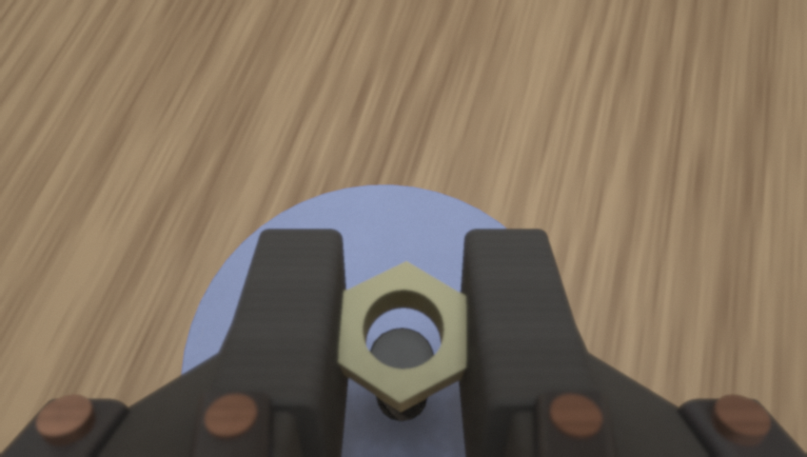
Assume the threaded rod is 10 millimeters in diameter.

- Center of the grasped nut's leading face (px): [403, 344]
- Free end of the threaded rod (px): [401, 359]
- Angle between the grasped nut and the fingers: 60°
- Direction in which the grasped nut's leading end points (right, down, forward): [0.00, 0.41, 0.91]
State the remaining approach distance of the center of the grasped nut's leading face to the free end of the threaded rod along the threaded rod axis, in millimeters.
Hard to tell when looking along the axis: about 1 to 12 mm. A side view would settle it.
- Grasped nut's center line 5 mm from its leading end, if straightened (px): [403, 335]
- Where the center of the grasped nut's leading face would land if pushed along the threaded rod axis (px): [403, 351]
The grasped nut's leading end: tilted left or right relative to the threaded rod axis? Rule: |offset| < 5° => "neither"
neither
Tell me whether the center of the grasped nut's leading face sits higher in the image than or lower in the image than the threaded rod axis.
Higher
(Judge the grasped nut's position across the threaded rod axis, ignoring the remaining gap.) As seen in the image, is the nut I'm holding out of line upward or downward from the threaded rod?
upward
